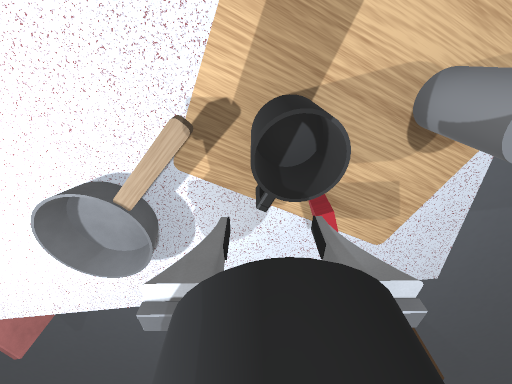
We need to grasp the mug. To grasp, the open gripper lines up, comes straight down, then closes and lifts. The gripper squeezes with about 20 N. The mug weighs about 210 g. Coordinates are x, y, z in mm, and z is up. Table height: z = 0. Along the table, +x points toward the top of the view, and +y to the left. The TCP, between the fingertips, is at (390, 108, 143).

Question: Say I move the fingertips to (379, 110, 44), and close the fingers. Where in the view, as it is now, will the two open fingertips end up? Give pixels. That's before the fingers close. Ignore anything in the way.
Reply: (238, 169) and (286, 169)

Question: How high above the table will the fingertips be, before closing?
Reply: 44 mm

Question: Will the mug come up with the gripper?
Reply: Yes

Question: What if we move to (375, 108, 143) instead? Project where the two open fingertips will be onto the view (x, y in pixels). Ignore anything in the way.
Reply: (231, 242) and (308, 241)

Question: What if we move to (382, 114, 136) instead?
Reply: (223, 226) and (299, 225)

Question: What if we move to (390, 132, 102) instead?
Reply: (203, 188) and (268, 188)

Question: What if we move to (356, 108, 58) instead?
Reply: (239, 195) and (288, 195)

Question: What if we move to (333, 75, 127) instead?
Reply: (276, 265) and (337, 264)

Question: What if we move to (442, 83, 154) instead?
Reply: (277, 148) and (389, 147)

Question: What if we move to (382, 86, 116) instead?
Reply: (264, 208) and (331, 207)
